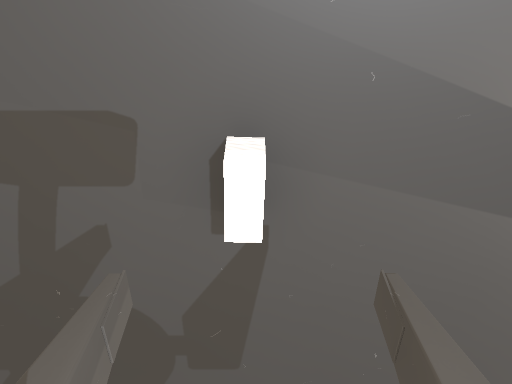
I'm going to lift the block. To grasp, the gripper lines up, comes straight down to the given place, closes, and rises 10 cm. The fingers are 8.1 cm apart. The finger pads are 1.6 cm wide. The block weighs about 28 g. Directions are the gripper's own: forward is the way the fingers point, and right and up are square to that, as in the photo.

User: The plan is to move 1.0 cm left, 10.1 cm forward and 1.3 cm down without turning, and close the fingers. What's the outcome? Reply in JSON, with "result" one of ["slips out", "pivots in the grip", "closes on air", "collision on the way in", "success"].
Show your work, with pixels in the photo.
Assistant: Open fingertips: (162, 174) and (309, 174)
Their height above the table: 1.1 cm
Way in: clear.
The fingers overlap it by 1.8 cm from their tips.
Width at the pads: 2.1 cm
Once gripped, the pads press on it head-on.
Weight: about 28 g
Center of mass: (244, 189), 0.8 cm horizontally from the middle of where it's gripped
The pads can hold that.
Answer: {"result": "success"}

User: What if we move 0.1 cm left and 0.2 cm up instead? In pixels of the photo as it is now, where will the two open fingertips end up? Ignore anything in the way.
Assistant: (125, 282) and (374, 282)

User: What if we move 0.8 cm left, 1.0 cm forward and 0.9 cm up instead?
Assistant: (108, 245) and (349, 245)

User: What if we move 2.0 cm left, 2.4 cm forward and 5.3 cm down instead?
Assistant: (115, 337) and (298, 337)
